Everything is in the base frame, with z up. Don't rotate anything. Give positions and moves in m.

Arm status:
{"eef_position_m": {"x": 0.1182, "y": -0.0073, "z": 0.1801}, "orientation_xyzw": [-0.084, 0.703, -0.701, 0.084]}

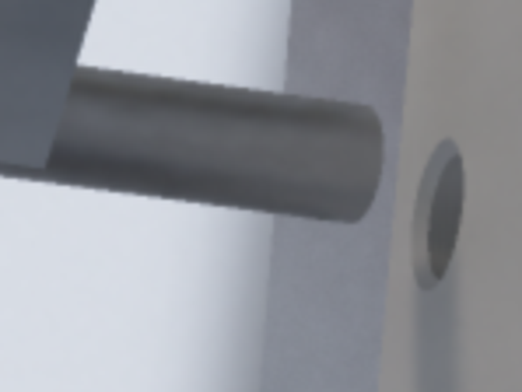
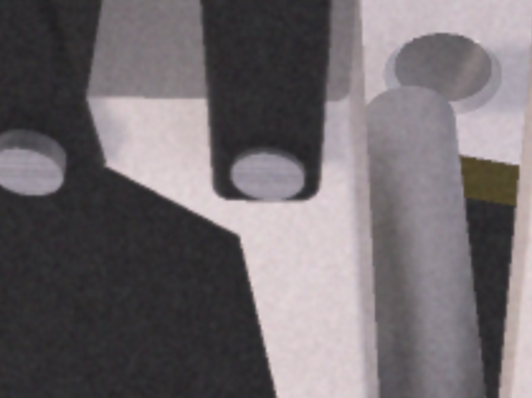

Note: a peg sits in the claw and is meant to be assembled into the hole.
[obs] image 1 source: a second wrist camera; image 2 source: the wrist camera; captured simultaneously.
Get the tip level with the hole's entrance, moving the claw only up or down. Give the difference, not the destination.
{"x": 0.0000, "y": 0.0000, "z": -0.0072}
